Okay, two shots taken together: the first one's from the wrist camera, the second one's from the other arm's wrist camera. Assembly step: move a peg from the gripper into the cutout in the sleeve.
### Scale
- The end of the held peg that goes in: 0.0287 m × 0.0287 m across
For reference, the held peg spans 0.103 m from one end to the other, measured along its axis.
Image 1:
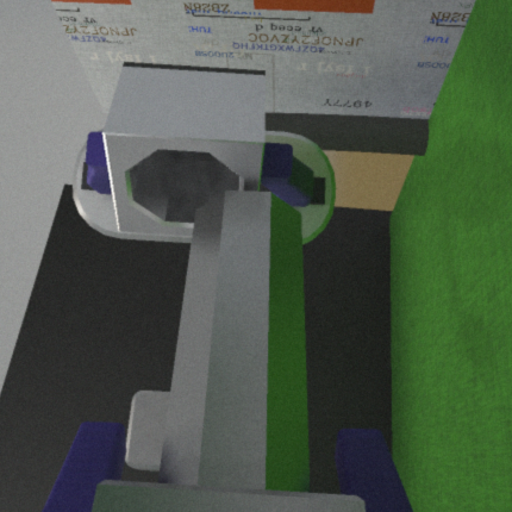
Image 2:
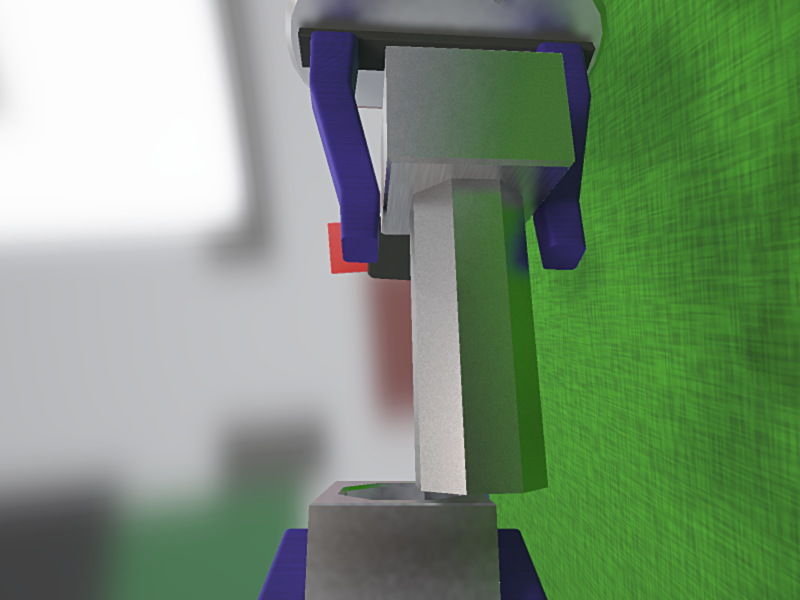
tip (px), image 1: (248,225)
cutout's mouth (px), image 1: (184,192)
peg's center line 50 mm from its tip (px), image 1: (238,406)
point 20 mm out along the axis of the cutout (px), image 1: (176,253)
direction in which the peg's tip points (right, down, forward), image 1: [0.07, -0.70, 0.71]
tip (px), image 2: (479,485)
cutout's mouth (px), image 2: (402,490)
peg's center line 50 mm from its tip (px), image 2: (468,281)
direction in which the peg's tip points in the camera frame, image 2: [0.02, 0.97, -0.25]
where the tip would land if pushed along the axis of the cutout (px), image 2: (479,496)
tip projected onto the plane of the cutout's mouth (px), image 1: (248,219)
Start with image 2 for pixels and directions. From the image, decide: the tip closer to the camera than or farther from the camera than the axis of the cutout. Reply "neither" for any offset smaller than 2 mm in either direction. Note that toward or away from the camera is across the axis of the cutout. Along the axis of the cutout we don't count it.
closer
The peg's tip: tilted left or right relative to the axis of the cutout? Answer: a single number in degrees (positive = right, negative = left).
+1
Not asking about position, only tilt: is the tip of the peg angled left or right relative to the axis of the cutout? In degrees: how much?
right, 1 deg
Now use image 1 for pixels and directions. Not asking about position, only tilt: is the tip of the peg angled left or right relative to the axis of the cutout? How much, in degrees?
right, 1 deg
